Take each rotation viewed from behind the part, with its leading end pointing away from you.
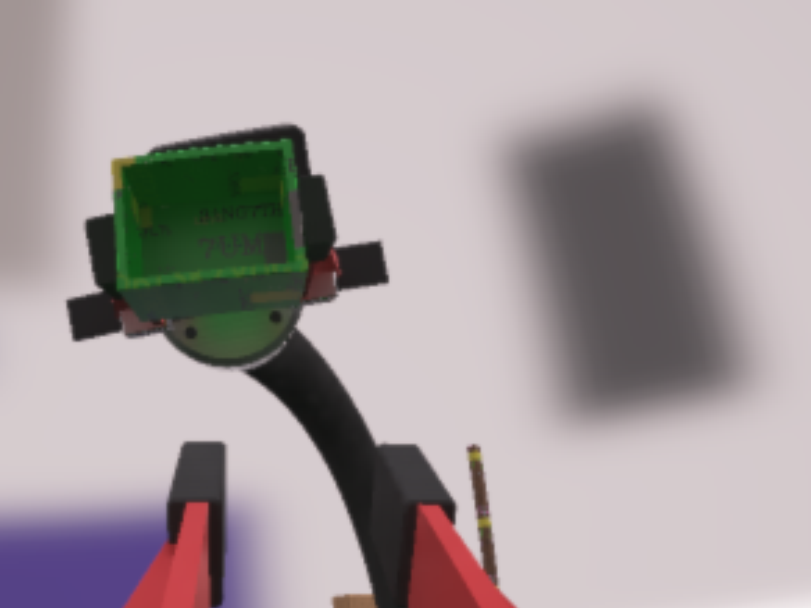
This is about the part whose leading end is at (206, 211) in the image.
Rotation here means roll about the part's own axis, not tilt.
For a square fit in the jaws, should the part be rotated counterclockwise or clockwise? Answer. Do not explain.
Clockwise

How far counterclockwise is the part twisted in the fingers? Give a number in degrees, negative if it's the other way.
5
